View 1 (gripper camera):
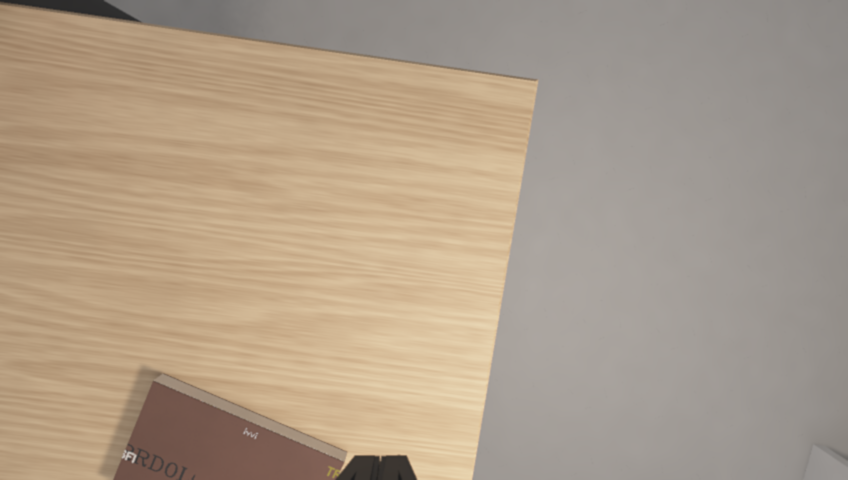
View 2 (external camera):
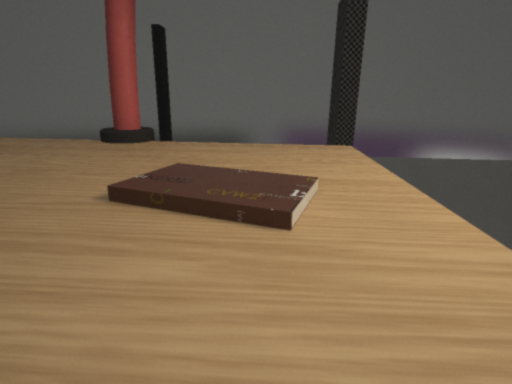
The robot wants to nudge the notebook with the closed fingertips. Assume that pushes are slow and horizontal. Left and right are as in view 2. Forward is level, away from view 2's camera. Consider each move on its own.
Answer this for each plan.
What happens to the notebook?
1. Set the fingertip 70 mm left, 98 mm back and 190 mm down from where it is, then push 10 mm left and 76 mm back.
It slides, and turns clockwise by about 35° (seen from above).
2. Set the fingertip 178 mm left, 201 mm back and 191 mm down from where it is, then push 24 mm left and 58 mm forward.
It slides, and turns clockwise by about 15° (seen from above).
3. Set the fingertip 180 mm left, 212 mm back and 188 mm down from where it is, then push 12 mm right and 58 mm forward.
It slides, and turns clockwise by about 15° (seen from above).
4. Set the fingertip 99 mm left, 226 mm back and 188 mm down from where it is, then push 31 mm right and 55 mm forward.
It slides, and turns counterclockwise by about 25° (seen from above).
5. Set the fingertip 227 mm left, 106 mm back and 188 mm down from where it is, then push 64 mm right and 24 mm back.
It slides along with almost no turn.
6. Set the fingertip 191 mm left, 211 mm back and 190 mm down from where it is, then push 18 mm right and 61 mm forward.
It slides, and turns clockwise by about 15° (seen from above).
